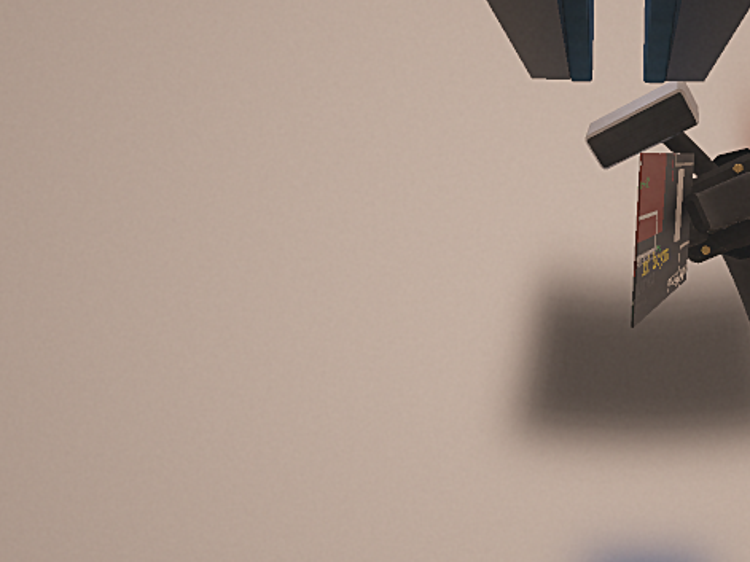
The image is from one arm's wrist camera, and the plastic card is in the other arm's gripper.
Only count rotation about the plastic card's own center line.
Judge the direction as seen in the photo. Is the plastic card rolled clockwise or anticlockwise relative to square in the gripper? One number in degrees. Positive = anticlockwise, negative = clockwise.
-28
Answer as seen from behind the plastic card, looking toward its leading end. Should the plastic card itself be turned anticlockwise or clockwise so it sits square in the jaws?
Clockwise
